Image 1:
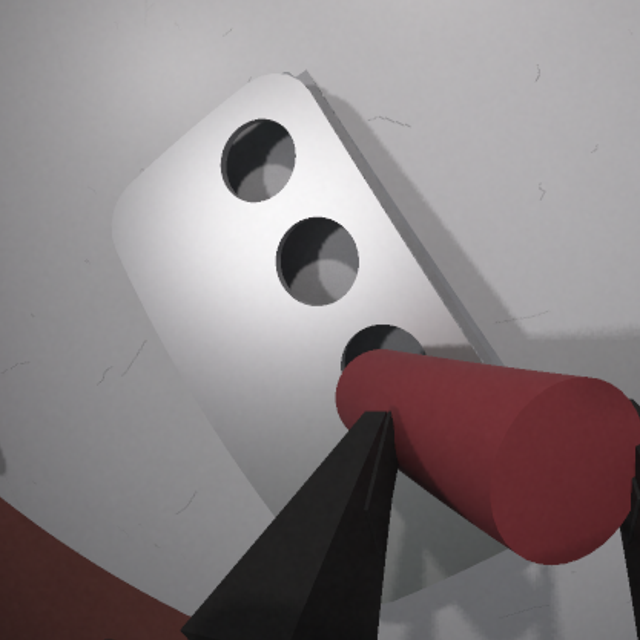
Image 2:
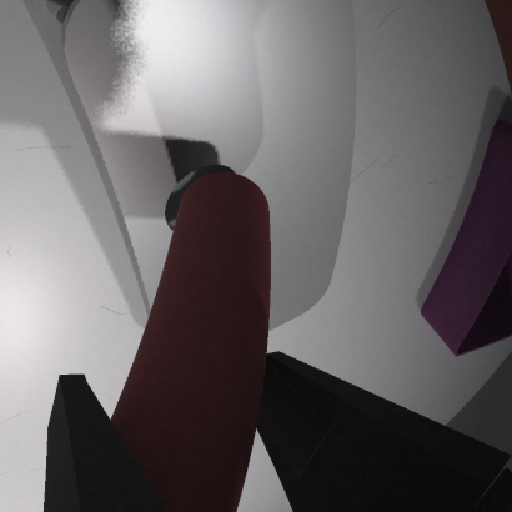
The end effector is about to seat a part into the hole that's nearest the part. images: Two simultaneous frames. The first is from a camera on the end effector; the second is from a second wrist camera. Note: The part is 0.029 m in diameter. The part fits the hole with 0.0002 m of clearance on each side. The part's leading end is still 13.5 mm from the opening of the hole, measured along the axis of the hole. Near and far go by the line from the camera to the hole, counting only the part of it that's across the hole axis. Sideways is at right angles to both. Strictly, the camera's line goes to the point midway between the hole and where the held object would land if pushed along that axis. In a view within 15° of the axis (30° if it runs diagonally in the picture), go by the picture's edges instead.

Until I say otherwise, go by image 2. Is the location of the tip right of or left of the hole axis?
Right
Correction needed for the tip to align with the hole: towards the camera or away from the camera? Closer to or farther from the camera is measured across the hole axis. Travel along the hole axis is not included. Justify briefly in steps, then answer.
Image 2: tip at [223, 213], hole at [204, 202]
Image 1: tip at [382, 396], hole at [384, 368]
Let g be the gap along the axis, d the offset away from image 2's camera, and s the offset to the right in image 2
s ≈ 3.2 mm
In image 2 it looks 6.5 mm out along the axis: 0.73 g + 0.68 d - 0.01 s = 6.5
In image 1 it looks 5.3 mm across the axis (right is positive): -0.99 d + 0.1 s = 5.3
Solving: g = 13.6 mm, d = -5.0 mm
Final answer: Away
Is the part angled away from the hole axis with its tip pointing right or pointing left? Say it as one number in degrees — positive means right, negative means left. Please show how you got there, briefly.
Tip at [223, 213]
50 mm back along its center line: [203, 349]
If it were straight, that would be at [304, 349]
The difference has a component of 86.9 px left
At about 4.4 px/mm, that's 86.9 / 4.4 = 19.8 mm
Its rear end leans asin(19.8 / 50) = 23° that way, so its tip points right
Final answer: 23
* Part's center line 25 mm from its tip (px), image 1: [411, 409]
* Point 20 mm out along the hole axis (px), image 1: [370, 383]
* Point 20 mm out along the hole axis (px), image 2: [230, 242]
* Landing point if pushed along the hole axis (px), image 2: [205, 188]
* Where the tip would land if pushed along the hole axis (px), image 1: [390, 385]
